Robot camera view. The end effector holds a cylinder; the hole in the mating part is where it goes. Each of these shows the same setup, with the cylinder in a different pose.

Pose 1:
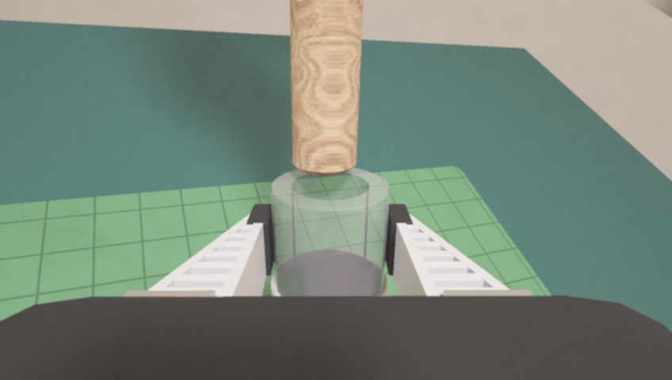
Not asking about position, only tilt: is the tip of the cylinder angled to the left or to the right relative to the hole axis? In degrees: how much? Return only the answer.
1 degree left
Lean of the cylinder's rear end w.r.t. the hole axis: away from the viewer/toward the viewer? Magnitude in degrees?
1 degree away
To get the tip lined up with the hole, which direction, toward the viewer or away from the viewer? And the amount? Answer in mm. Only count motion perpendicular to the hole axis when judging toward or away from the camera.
6.2 mm toward
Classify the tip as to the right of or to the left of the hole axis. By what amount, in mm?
1.9 mm left
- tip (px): (324, 166)
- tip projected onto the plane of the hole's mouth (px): (324, 177)

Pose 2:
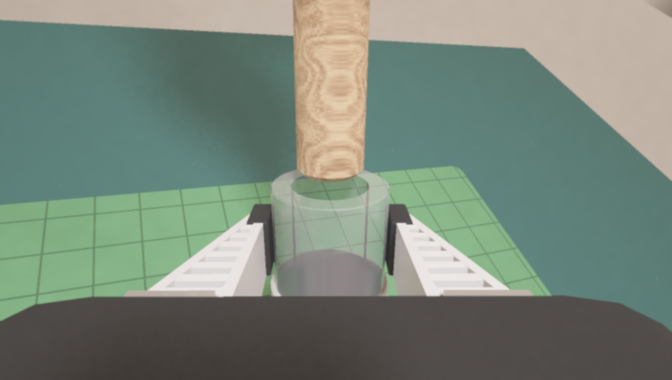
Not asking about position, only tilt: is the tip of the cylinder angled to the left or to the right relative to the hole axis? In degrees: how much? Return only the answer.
0 degrees
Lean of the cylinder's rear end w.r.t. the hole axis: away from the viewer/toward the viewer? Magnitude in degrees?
0 degrees
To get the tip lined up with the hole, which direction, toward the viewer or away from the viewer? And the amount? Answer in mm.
0.0 mm
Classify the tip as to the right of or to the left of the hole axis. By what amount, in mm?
0.0 mm
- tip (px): (330, 171)
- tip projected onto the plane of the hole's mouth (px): (330, 184)

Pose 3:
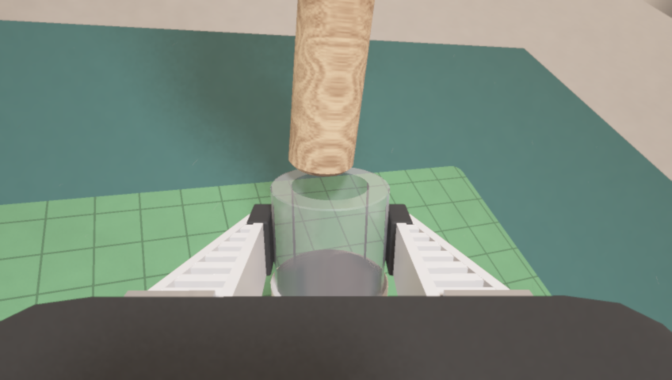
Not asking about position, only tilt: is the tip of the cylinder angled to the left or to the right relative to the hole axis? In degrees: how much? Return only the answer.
5 degrees left
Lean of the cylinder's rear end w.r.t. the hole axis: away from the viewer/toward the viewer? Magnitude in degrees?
5 degrees toward
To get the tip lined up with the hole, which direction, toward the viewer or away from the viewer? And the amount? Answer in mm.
4.6 mm toward
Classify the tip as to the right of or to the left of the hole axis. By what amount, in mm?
3.0 mm left
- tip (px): (320, 164)
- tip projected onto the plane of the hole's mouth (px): (320, 179)

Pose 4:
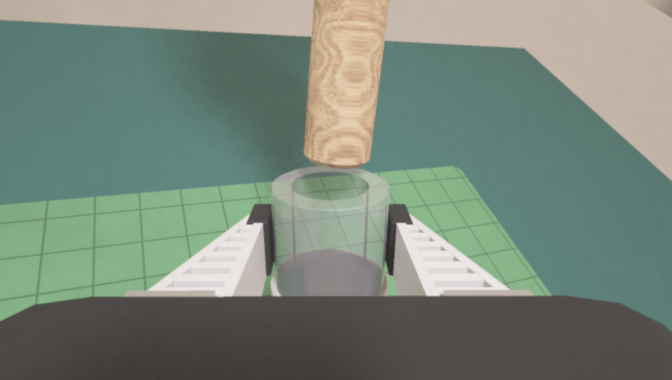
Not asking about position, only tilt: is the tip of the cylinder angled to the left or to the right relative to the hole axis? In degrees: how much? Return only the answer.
5 degrees left
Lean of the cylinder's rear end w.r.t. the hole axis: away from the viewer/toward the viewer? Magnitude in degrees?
2 degrees away
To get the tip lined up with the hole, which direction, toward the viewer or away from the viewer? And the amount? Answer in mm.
1.8 mm toward
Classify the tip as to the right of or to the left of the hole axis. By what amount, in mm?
1.8 mm right
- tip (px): (336, 160)
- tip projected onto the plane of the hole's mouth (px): (336, 182)
